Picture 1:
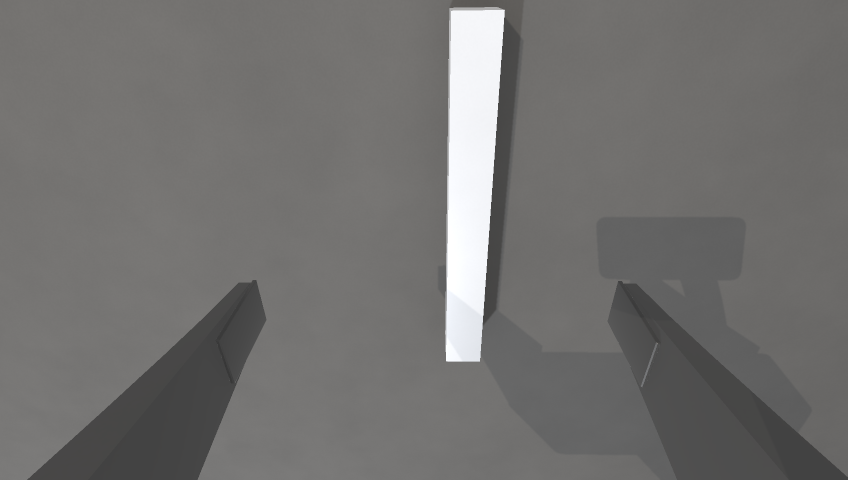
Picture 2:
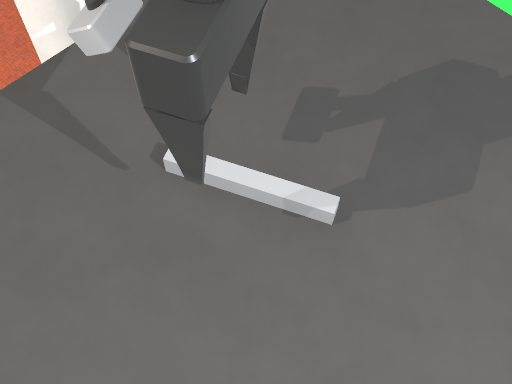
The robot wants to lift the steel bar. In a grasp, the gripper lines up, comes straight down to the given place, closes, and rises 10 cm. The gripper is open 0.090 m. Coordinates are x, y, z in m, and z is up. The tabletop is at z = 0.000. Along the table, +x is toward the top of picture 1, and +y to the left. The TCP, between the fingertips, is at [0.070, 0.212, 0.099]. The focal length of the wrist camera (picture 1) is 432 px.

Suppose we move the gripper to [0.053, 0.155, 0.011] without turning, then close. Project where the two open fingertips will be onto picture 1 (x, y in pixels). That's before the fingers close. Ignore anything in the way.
[461, 209] and [663, 209]

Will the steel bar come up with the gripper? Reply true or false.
false

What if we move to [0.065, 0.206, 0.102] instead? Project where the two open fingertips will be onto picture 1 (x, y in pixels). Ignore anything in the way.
[283, 321] and [634, 323]

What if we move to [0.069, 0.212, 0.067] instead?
[296, 239] and [575, 239]

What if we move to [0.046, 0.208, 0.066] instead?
[316, 294] and [574, 294]

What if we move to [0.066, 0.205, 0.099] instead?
[291, 311] and [637, 312]
